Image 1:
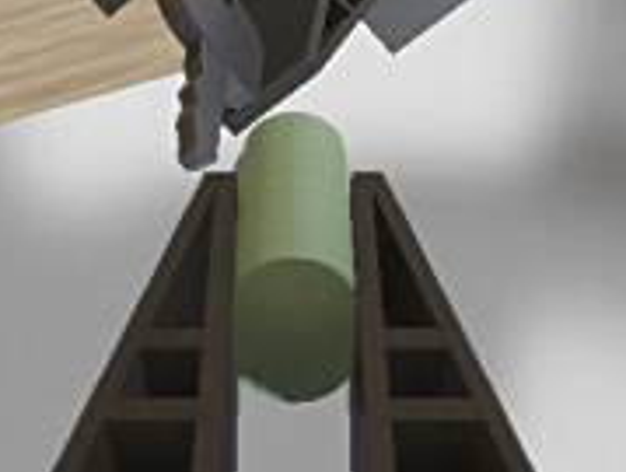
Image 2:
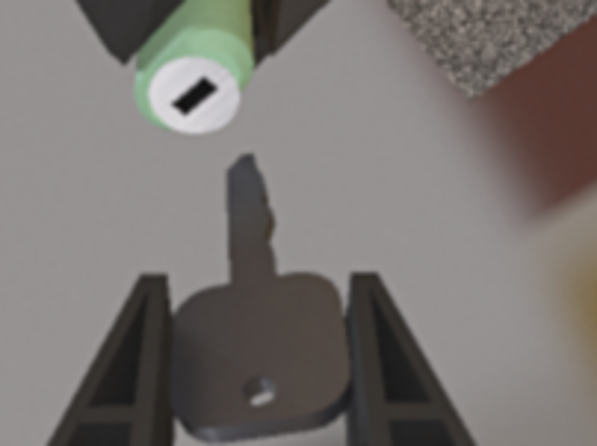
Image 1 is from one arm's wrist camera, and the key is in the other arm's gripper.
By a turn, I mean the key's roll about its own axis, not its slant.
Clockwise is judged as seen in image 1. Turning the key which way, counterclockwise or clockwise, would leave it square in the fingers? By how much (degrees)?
11° counterclockwise

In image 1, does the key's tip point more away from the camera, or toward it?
toward

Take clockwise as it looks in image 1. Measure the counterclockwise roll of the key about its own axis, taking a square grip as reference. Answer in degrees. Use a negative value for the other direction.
-11

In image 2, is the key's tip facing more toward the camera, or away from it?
away

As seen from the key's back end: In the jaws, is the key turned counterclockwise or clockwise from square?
counterclockwise

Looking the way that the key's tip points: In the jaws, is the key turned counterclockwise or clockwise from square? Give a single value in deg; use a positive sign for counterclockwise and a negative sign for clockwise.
11
